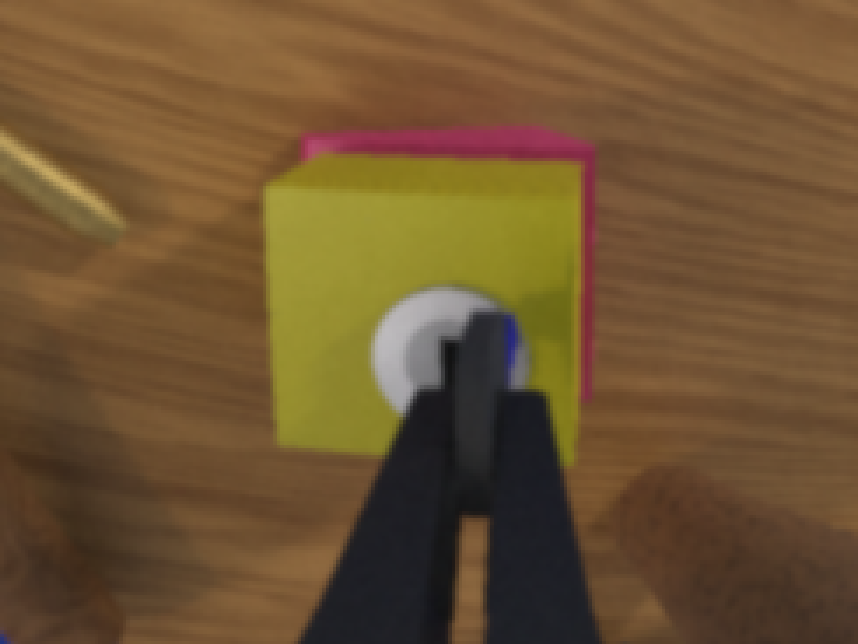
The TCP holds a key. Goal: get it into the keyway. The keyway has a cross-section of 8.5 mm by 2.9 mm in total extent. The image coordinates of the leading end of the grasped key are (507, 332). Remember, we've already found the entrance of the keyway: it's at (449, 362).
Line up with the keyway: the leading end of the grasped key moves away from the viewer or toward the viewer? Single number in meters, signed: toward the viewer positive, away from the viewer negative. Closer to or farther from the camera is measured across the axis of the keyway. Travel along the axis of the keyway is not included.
-0.008
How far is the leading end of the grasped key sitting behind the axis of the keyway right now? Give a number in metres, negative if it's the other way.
-0.008
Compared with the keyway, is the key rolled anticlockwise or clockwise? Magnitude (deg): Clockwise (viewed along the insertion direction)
1 degree anticlockwise
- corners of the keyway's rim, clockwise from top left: (439, 336), (458, 337), (459, 388), (440, 387)
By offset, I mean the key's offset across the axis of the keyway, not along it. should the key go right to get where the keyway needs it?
no
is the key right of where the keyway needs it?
yes
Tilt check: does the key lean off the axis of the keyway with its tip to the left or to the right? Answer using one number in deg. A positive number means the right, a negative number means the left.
0
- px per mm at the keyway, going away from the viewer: 5.9
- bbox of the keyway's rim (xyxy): [439, 336, 459, 388]
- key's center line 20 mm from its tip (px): (493, 381)
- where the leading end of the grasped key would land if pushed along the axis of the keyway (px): (508, 330)
